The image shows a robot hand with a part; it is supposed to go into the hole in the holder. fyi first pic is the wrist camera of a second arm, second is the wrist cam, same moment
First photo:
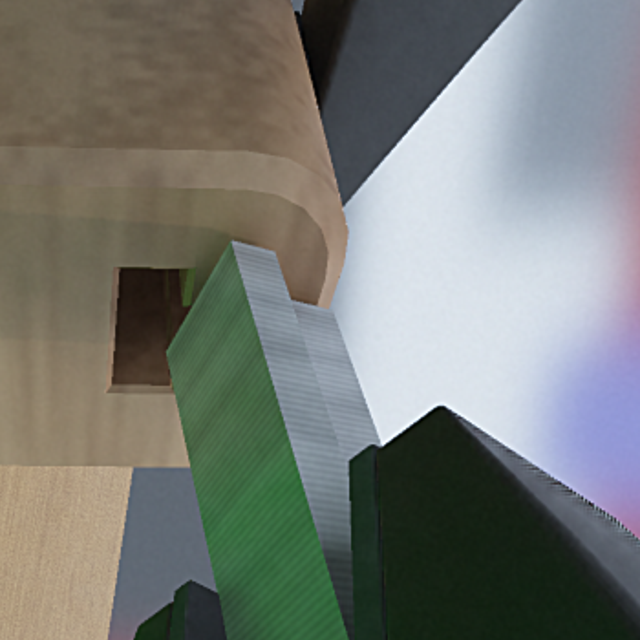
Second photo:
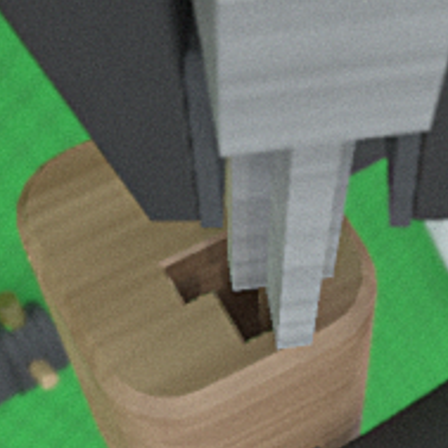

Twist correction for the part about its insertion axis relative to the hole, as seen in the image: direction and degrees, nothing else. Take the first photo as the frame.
counterclockwise 19°

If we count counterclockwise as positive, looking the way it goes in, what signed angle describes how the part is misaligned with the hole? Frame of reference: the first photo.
-19°

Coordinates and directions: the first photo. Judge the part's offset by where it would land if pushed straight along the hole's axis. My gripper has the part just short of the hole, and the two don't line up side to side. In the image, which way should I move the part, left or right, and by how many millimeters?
Left, 4.7 mm

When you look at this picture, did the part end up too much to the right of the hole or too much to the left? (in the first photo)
right

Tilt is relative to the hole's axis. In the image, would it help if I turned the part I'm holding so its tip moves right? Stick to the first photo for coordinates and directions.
Yes

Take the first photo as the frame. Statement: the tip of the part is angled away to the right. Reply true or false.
false

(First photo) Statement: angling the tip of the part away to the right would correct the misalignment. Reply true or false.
true

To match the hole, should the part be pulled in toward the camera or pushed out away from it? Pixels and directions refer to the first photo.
Pushed out
